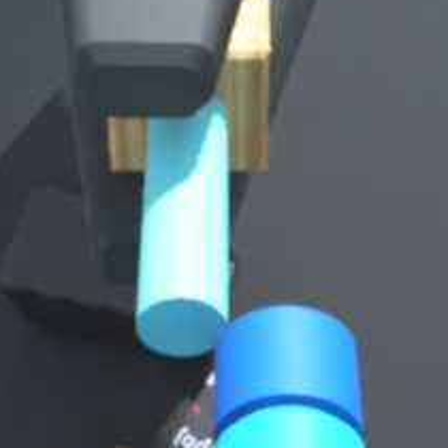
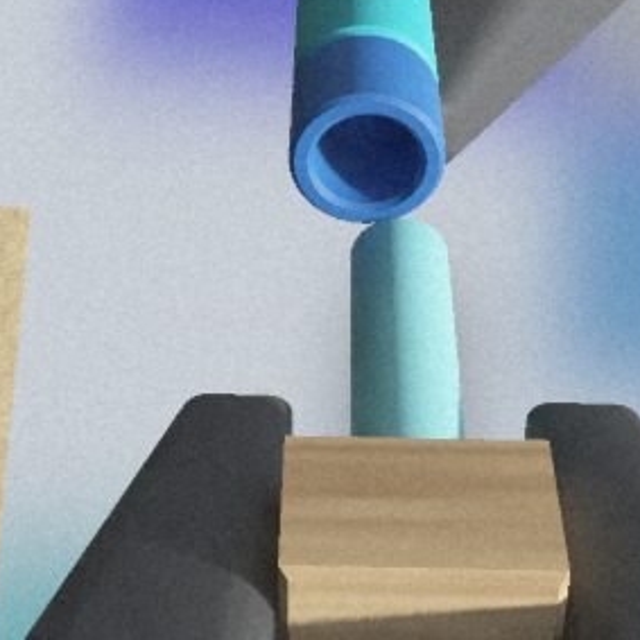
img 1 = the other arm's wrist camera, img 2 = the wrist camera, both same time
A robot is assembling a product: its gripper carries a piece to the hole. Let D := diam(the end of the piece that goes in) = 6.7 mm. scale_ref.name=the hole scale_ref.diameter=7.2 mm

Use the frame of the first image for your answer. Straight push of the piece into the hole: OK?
No. Shift the piece 0.0077 m right and 0.0023 m to the far side. Then push it straight in.
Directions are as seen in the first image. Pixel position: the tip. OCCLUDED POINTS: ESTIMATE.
(181, 327)
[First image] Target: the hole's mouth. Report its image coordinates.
(284, 349)
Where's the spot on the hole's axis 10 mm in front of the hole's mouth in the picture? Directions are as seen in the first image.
(281, 250)
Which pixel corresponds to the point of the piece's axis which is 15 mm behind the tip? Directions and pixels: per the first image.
(185, 184)
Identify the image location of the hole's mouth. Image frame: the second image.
(366, 163)
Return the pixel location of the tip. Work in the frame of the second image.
(398, 257)
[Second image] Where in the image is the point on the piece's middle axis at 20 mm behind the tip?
(409, 478)
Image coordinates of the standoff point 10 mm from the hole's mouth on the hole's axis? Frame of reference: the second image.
(369, 257)
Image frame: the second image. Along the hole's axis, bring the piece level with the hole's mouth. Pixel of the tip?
(398, 255)
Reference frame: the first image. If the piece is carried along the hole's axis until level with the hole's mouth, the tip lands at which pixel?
(181, 328)
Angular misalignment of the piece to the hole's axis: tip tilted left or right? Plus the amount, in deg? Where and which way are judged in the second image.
0°
